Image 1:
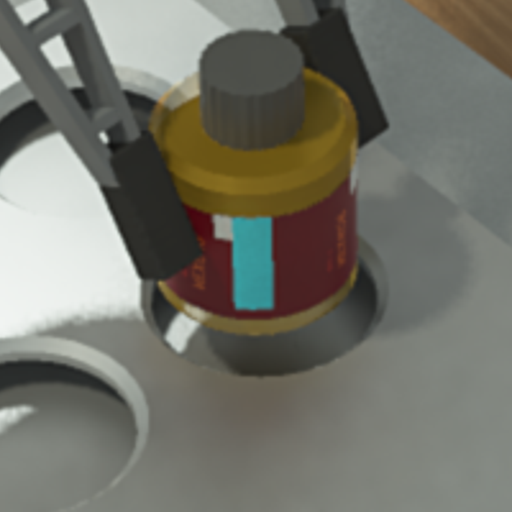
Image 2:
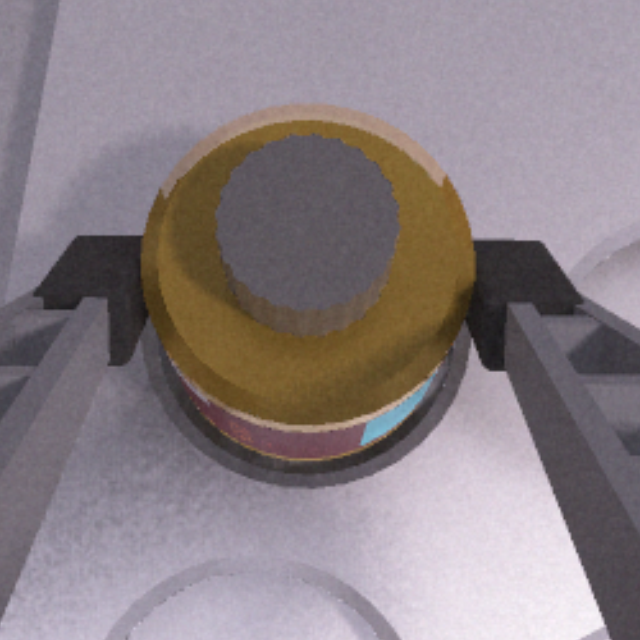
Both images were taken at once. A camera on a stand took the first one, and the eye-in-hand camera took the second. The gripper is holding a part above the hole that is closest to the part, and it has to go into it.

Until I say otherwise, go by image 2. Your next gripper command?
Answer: It's lined up and straight, so push it straight in.

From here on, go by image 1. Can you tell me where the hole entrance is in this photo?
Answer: (263, 289)

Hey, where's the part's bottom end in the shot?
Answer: (257, 273)

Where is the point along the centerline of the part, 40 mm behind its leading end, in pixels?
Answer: (251, 99)

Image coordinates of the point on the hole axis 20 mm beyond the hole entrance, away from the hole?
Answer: (261, 205)

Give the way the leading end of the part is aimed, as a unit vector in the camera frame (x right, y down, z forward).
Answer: [0.08, 0.71, 0.70]

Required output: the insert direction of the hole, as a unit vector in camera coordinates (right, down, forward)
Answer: [0.07, 0.70, 0.71]

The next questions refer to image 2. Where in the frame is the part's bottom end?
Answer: (306, 328)

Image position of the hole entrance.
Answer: (305, 322)

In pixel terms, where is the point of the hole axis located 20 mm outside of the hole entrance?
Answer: (305, 284)

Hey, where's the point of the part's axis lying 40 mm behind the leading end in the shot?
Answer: (307, 244)

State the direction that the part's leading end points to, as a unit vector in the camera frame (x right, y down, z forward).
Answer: [0.03, 0.23, 0.97]

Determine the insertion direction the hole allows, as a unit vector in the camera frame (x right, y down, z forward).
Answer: [0.04, 0.23, 0.97]

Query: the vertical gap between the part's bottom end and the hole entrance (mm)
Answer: 2.9 mm

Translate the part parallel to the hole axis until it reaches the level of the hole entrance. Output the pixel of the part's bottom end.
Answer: (305, 333)

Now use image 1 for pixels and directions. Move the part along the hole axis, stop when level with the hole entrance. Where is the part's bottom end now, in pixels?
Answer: (257, 285)
